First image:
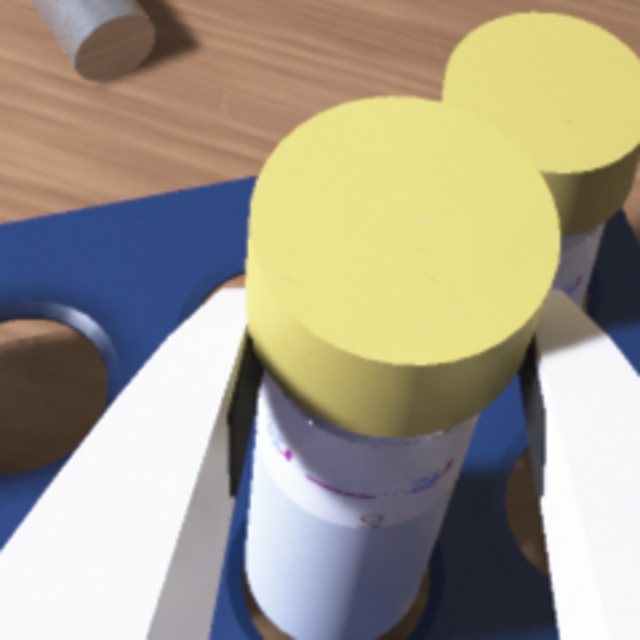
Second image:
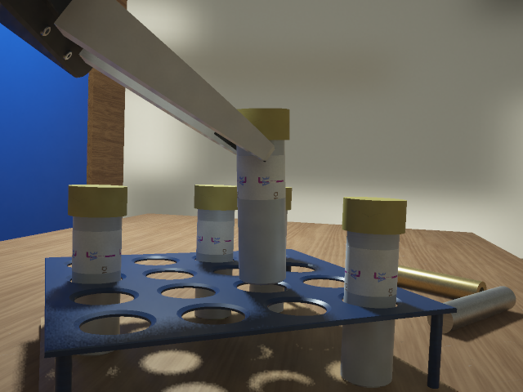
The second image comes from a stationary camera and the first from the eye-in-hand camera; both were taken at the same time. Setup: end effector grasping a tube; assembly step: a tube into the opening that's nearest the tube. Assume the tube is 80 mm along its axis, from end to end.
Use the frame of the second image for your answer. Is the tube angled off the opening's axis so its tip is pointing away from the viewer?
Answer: Yes
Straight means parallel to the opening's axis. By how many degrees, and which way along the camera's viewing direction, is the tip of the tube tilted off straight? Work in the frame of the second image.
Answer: 3° away from the camera
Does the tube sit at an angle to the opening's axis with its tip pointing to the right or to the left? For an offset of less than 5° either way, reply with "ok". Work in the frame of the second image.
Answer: ok
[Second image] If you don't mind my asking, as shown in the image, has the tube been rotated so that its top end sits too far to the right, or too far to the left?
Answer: Its top end sits 3° too far to the left.
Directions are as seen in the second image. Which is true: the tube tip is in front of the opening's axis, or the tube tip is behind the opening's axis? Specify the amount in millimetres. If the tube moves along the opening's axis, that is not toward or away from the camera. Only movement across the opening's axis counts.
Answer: 0 mm
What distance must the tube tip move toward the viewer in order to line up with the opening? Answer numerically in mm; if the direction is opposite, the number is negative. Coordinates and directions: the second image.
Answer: 0
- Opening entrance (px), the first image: (336,570)
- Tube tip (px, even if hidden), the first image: (334,558)
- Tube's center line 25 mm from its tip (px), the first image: (351,479)
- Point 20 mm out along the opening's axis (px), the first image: (342,499)
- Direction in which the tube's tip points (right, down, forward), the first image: [-0.12, 0.64, 0.76]
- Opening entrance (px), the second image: (262,285)
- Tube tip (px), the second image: (262,279)
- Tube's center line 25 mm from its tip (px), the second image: (261,227)
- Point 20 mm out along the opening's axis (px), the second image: (263,244)
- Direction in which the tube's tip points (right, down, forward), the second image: [0.01, 0.99, 0.11]
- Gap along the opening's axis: 3 mm
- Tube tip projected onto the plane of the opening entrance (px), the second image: (262,285)
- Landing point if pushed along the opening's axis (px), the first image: (334,568)
